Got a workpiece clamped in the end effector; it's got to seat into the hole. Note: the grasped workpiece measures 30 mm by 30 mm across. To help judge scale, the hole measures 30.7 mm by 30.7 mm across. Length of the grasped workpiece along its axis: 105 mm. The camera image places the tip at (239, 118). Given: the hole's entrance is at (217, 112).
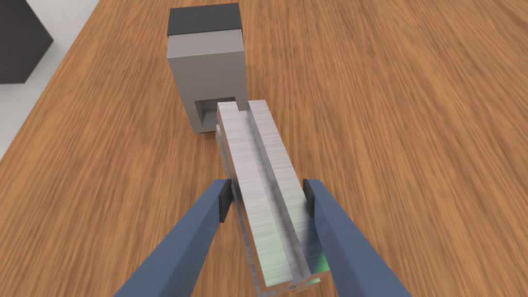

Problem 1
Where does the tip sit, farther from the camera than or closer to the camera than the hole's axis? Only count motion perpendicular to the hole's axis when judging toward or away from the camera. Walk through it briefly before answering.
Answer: Tip at (239, 118), hole at (217, 112)
Gap along the axis ≈ 32.0 mm
Pushed straight in, it lands at (235, 85)
Its miss has a component of 26.1 px closer to the camera
Scale that way ≈ 0.96 px/mm
Offset = 26.1 / 0.96 = 27.2 mm
So: Closer

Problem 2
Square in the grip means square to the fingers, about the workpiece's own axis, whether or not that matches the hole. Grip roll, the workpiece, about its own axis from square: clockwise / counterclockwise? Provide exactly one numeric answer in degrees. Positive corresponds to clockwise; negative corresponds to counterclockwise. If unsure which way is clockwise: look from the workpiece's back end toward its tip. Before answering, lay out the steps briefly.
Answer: Across its tip, its midline runs from (216, 120) to (261, 117)
Square in the fingers, that would run from (216, 123) to (261, 113)
So it's rolled about 11° clockwise
So: +11

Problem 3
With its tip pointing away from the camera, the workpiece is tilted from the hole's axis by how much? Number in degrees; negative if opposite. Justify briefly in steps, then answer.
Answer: Tip at (239, 118)
50 mm back along its center line: (259, 182)
If it were straight, that would be at (246, 186)
The difference has a component of 1.8 px closer to the camera
At about 0.88 px/mm, that's 1.8 / 0.88 = 2.0 mm
Its back end leans asin(2.0 / 50) = 2° that way, so its tip points farther from the camera
So: +2

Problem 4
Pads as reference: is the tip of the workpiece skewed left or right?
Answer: Left

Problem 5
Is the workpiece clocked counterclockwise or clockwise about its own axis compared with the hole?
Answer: Clockwise

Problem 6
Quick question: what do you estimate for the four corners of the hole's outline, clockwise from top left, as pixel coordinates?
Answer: (193, 100), (235, 96), (238, 123), (202, 127)

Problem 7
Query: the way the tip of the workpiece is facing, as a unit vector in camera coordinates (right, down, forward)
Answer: [-0.27, -0.76, 0.59]

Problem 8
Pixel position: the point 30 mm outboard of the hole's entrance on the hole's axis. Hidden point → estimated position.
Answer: (219, 142)

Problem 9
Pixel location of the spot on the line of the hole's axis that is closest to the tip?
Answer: (219, 145)
